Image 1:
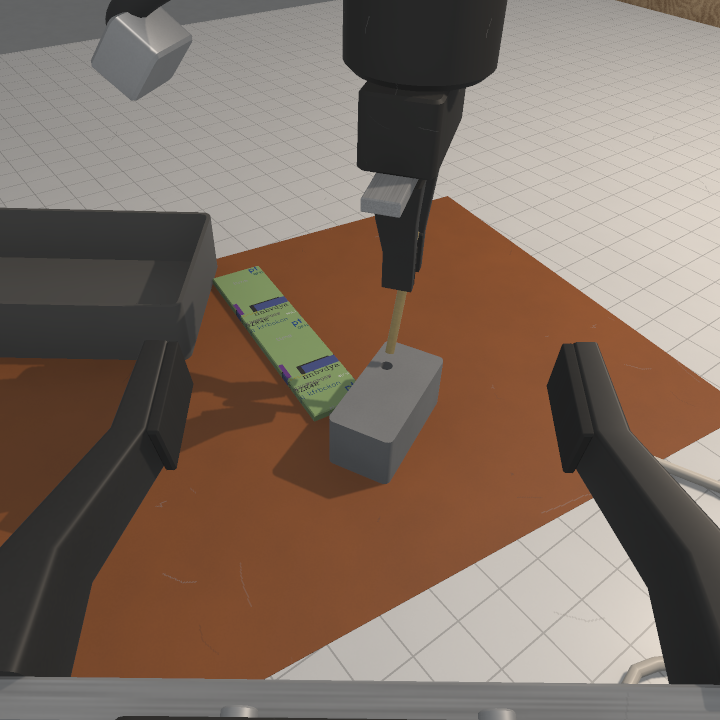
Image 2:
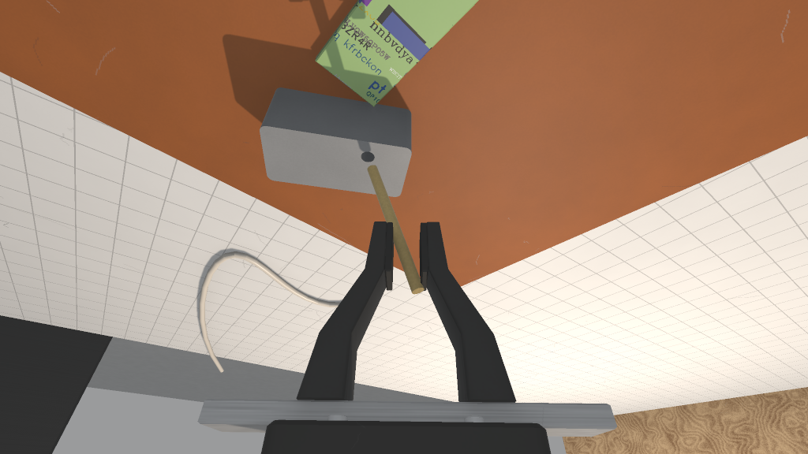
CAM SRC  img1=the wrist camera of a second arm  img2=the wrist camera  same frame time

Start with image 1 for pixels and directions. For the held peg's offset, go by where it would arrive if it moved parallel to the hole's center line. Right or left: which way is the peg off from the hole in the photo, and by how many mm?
Right, 1.1 mm
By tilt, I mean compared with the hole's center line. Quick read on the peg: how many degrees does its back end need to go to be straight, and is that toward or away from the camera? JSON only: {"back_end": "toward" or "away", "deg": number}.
{"back_end": "toward", "deg": 17.5}
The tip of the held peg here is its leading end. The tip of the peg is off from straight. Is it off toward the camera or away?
toward
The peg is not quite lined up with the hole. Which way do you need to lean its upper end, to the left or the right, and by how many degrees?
To the left, 6.8°
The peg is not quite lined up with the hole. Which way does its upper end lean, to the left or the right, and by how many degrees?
To the right, 6.8°
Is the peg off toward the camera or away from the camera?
away from the camera
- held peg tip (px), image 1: (389, 352)
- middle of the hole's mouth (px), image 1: (386, 365)
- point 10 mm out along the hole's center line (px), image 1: (387, 350)
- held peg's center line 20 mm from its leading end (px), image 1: (397, 315)
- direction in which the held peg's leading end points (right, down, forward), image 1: [-0.17, 0.90, 0.41]
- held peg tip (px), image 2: (372, 168)
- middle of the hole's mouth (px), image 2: (367, 157)
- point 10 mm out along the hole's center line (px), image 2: (366, 171)
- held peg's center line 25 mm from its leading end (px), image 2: (387, 210)
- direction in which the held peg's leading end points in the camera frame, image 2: [-0.31, -0.79, 0.53]
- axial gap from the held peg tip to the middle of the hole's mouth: 7.3 mm
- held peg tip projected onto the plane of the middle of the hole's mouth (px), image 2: (373, 157)
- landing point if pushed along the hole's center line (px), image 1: (388, 362)
